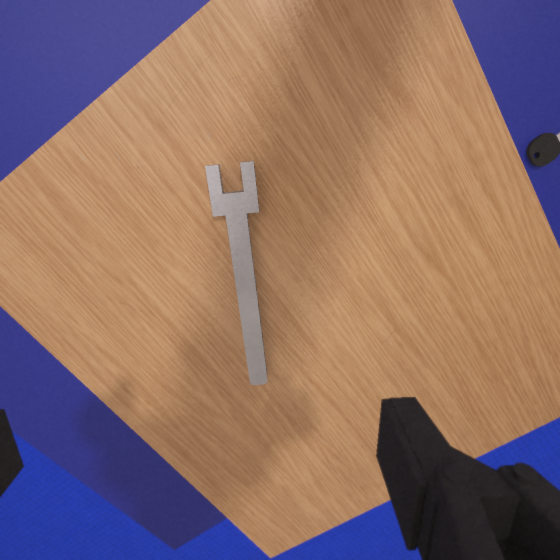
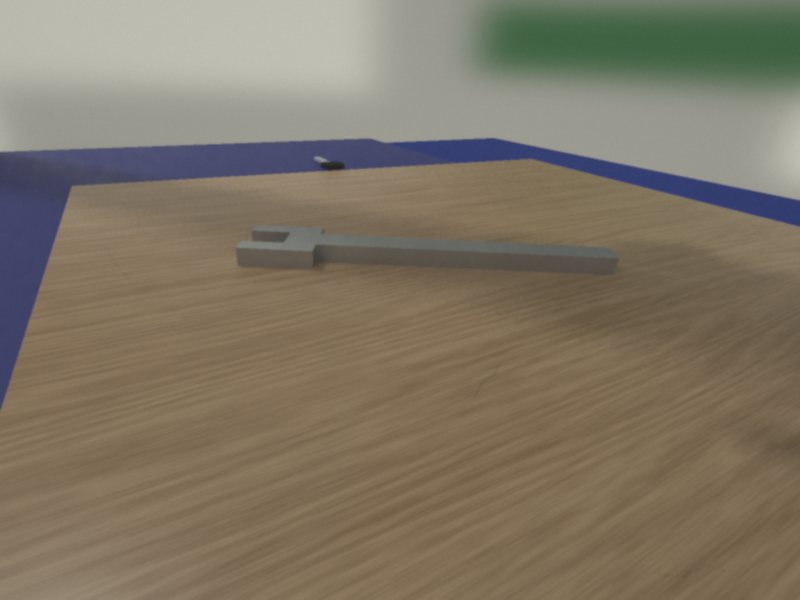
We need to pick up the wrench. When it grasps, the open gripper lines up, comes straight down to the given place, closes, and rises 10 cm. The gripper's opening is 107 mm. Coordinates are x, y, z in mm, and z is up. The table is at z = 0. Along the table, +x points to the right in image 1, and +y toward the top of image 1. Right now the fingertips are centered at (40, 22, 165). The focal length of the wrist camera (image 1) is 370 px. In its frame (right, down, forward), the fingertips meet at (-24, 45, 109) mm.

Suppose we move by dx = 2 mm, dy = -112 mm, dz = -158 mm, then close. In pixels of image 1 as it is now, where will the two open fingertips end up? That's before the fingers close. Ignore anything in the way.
(182, 398) and (315, 395)

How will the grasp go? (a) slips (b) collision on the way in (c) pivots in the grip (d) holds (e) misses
e
